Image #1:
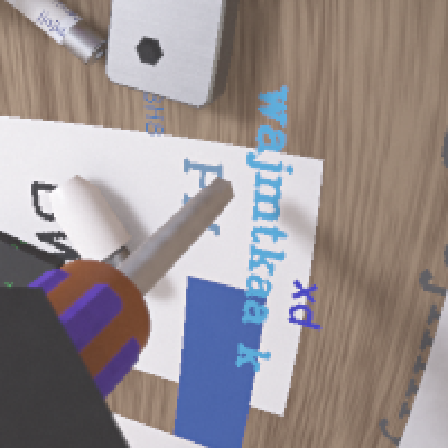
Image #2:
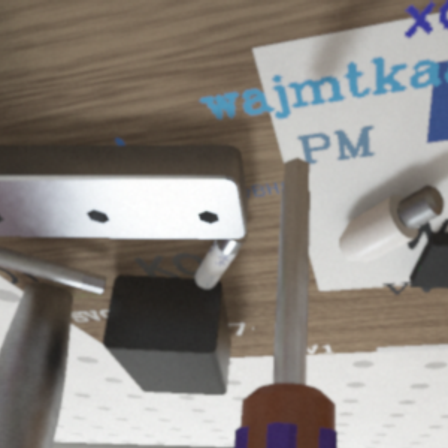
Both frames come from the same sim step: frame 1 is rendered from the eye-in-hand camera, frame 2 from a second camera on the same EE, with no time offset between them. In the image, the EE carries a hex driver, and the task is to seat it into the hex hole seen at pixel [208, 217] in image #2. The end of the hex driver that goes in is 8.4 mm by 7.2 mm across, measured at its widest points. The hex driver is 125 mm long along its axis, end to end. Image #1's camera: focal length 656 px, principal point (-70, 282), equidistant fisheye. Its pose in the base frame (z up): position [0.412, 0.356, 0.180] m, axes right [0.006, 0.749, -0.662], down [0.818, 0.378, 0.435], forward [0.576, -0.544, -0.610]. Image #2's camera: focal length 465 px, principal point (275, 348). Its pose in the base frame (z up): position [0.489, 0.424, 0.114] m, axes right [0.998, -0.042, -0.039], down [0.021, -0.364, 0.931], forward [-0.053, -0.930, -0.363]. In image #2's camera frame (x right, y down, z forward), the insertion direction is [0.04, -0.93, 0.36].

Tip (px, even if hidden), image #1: (221, 190)
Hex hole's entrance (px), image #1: (149, 51)
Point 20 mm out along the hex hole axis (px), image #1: (117, 63)
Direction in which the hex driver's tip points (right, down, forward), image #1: [0.66, -0.43, 0.61]
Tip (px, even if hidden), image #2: (296, 166)
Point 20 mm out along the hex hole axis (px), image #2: (203, 265)
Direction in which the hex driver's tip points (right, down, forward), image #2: [0.04, -0.93, 0.36]
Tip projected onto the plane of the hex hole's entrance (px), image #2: (297, 156)
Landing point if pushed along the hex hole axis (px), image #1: (225, 186)

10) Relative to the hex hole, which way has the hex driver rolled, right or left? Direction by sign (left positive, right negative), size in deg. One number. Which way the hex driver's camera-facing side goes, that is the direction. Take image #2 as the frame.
-2

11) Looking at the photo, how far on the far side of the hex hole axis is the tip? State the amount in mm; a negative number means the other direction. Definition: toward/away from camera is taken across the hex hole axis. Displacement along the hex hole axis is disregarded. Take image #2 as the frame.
-33

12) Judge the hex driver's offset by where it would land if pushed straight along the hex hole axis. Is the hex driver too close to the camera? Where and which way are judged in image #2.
Yes.

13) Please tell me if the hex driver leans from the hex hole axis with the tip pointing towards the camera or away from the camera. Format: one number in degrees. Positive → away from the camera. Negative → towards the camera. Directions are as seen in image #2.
0

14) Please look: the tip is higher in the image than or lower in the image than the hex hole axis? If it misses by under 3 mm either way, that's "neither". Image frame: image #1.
Lower
